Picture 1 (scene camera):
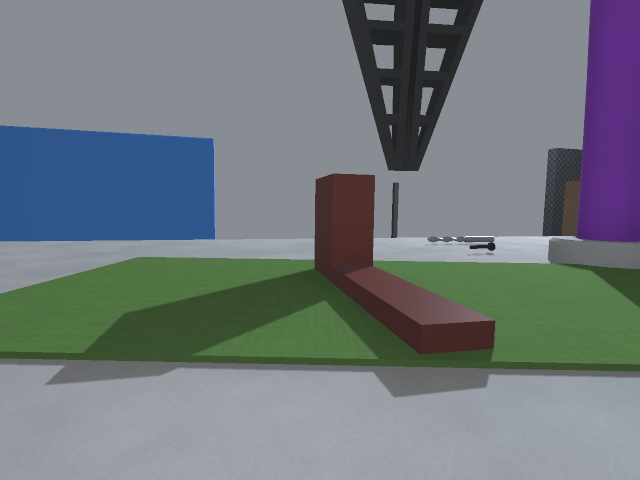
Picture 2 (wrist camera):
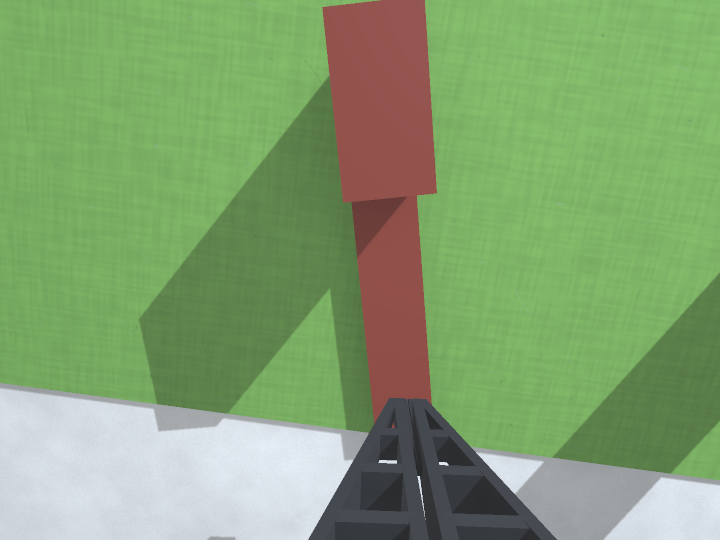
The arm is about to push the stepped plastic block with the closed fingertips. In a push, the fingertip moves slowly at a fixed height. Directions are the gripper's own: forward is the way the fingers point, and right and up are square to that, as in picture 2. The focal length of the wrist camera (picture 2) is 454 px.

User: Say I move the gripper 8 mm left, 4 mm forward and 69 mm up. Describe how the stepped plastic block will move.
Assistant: It slides along with almost no turn.
